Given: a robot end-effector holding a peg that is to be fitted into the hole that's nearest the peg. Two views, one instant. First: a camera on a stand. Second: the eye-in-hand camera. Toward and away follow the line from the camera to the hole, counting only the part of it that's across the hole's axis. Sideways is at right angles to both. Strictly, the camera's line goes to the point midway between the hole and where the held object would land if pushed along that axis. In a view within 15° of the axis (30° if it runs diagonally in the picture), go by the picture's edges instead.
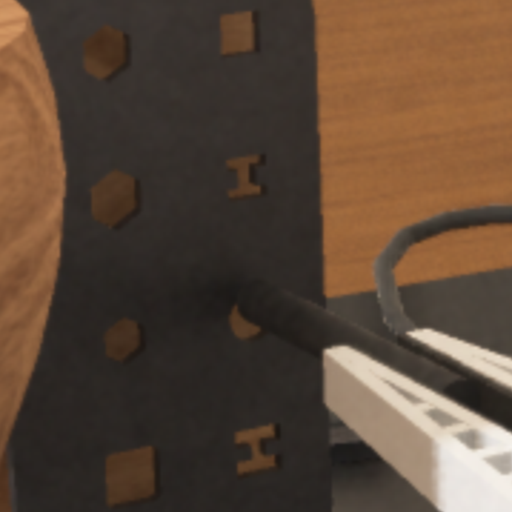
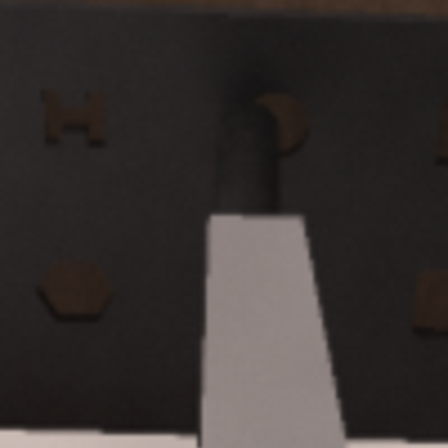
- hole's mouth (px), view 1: [253, 316]
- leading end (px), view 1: [256, 300]
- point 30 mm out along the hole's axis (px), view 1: [347, 369]
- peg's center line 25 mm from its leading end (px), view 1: [335, 340]
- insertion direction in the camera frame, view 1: [-0.52, -0.33, 0.79]
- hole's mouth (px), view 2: [274, 126]
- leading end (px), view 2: [248, 130]
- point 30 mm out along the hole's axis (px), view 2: [282, 256]
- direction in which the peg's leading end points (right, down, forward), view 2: [0.00, -0.54, 0.84]
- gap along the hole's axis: 1 mm
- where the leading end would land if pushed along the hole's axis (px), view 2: [248, 125]
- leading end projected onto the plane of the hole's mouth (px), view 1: [252, 298]
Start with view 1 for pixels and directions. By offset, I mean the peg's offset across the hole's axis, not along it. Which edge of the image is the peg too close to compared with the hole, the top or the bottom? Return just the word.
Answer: top
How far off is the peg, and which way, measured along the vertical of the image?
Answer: 2 mm toward the top
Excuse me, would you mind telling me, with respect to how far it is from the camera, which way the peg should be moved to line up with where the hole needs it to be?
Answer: Farther from the camera
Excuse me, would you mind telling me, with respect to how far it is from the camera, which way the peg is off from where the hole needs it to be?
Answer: Too near the camera
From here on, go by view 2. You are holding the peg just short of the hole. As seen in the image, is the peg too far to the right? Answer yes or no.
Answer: No
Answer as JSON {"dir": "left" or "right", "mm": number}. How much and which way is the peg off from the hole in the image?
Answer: {"dir": "left", "mm": 3}
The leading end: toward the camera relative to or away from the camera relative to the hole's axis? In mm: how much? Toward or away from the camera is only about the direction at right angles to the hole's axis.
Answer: 0 mm
